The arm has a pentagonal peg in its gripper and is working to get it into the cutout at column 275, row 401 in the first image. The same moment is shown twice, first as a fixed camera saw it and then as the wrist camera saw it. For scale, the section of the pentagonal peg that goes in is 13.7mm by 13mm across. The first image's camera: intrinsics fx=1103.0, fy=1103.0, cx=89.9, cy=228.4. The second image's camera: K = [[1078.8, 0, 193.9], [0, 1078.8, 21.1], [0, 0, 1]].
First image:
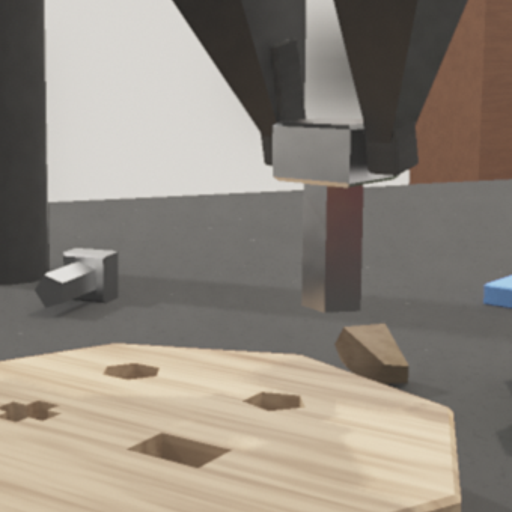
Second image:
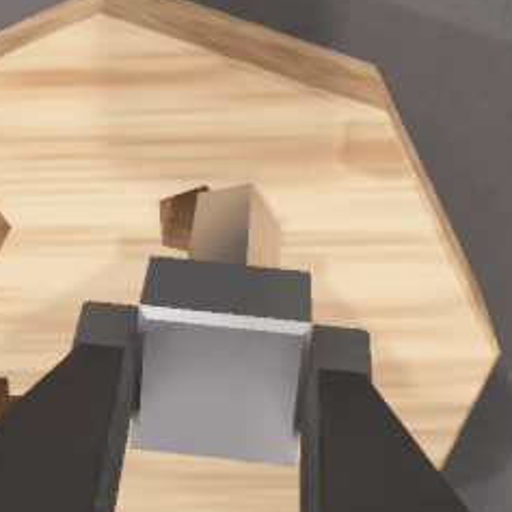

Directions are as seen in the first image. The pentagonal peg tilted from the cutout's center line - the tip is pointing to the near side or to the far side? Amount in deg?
0°

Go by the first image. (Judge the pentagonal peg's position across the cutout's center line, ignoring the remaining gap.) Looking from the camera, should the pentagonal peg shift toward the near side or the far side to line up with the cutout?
Near side

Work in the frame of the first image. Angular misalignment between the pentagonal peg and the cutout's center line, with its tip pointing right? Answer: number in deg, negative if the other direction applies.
0

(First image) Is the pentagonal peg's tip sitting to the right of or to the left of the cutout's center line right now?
right

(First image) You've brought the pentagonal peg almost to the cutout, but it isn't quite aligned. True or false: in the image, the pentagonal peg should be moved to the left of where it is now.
True

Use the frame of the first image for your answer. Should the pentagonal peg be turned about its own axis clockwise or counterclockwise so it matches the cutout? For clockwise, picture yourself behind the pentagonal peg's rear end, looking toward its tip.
counterclockwise
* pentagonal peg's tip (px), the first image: [333, 306]
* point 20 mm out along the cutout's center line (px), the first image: [276, 316]
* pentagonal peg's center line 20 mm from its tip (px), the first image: [335, 219]
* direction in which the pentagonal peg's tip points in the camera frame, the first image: [0.01, 0.99, 0.16]
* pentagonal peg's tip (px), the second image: [233, 221]
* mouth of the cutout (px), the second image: [195, 222]
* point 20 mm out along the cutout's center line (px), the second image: [185, 282]
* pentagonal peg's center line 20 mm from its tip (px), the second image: [227, 291]
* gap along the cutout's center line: 21.3 mm
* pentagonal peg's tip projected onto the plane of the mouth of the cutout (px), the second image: [239, 162]
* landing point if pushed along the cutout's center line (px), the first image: [331, 395]

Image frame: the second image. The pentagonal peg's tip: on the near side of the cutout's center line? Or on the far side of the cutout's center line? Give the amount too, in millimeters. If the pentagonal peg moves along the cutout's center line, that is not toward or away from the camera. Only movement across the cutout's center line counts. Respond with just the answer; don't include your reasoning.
near side, 12.6 mm

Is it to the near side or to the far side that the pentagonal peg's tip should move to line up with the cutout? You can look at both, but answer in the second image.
far side
